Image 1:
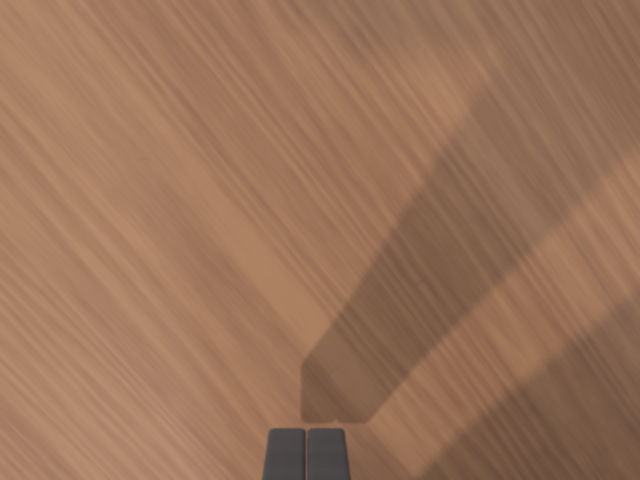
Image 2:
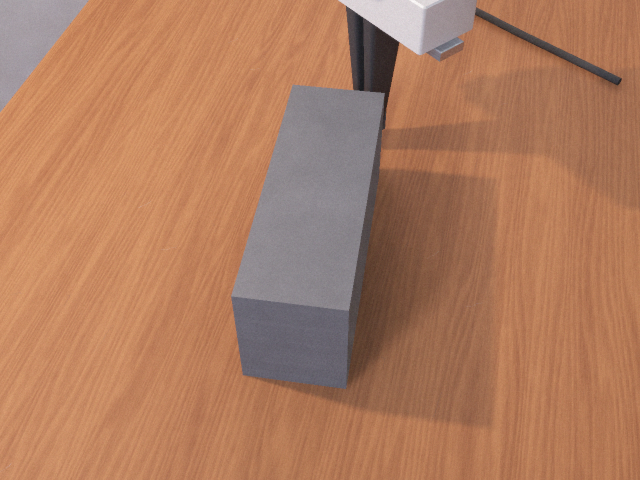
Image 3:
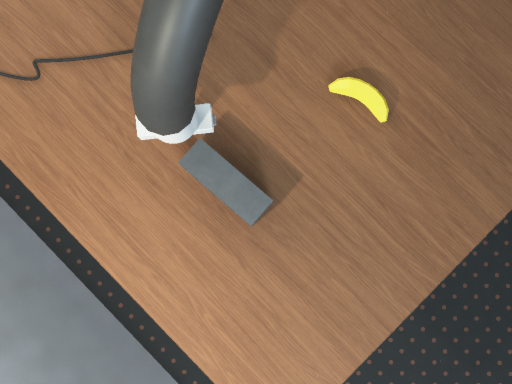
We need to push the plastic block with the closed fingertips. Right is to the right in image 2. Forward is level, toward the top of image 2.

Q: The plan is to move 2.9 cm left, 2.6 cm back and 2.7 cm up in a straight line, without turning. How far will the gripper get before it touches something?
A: About 3.6 cm
